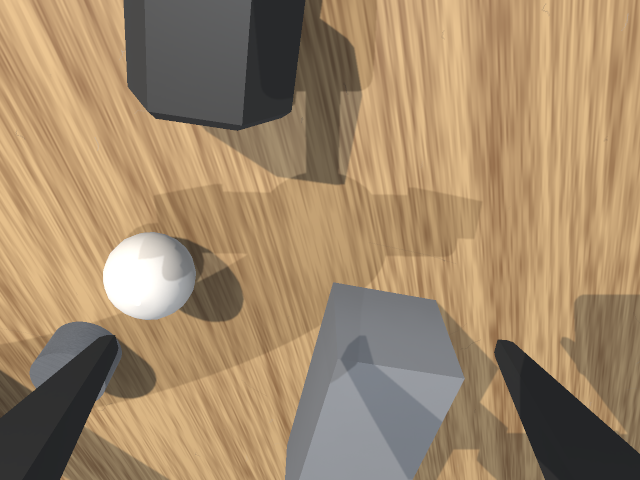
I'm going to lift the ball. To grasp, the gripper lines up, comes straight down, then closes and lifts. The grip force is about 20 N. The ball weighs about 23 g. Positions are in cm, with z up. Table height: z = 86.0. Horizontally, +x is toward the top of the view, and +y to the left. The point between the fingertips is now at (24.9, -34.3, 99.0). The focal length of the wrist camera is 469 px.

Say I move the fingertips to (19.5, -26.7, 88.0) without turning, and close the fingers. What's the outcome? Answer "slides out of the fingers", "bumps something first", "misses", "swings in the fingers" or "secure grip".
secure grip
